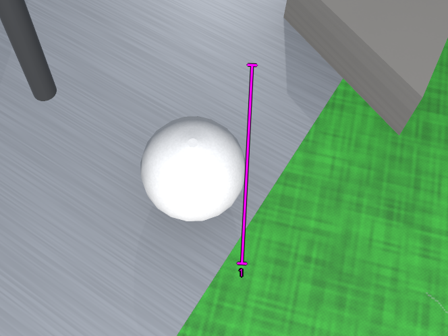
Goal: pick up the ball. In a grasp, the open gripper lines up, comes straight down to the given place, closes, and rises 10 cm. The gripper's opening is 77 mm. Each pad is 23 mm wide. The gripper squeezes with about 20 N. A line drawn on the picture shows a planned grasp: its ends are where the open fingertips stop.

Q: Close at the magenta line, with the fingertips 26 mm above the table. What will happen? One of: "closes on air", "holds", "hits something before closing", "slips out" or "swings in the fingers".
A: slips out
